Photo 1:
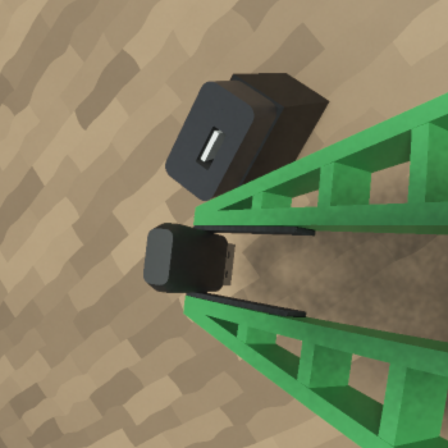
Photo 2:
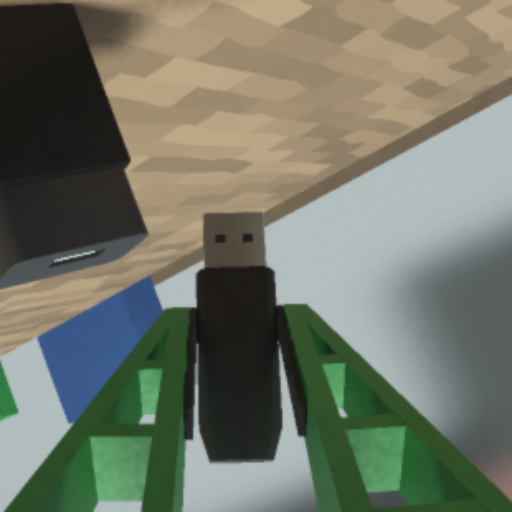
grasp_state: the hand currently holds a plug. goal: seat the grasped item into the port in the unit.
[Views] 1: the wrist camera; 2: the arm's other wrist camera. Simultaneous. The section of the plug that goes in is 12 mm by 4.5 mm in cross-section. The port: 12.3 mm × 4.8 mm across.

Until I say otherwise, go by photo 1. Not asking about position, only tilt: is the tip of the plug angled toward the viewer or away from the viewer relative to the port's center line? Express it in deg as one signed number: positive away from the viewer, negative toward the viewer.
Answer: +19

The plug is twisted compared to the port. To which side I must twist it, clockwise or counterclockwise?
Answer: Clockwise

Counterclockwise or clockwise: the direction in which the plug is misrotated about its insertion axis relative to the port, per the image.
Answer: counterclockwise

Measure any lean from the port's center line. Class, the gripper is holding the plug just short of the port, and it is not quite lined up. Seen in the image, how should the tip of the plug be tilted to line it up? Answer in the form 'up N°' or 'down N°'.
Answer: up 14°

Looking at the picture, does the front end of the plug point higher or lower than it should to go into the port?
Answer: lower

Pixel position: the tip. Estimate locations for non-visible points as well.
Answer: [225, 264]

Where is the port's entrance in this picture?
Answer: [210, 148]

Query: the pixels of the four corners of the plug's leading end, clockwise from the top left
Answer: [220, 242], [235, 244], [230, 286], [215, 284]

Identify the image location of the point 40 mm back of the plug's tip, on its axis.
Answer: [172, 258]

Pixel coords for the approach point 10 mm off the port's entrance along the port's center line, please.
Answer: [191, 152]

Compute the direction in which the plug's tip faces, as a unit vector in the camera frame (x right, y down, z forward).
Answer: [0.35, 0.08, 0.93]

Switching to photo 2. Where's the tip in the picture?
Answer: [233, 216]

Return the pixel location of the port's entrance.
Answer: [78, 257]

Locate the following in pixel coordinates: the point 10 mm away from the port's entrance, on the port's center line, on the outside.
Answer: [94, 303]

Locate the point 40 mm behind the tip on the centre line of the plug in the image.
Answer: [240, 417]

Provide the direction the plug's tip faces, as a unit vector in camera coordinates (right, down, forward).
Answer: [-0.03, -0.92, 0.39]

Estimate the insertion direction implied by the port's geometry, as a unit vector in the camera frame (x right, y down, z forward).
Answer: [-0.37, -0.91, 0.18]

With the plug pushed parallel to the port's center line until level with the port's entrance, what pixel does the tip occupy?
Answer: [224, 194]

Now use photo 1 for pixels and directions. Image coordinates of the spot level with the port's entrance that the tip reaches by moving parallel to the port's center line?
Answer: [233, 259]
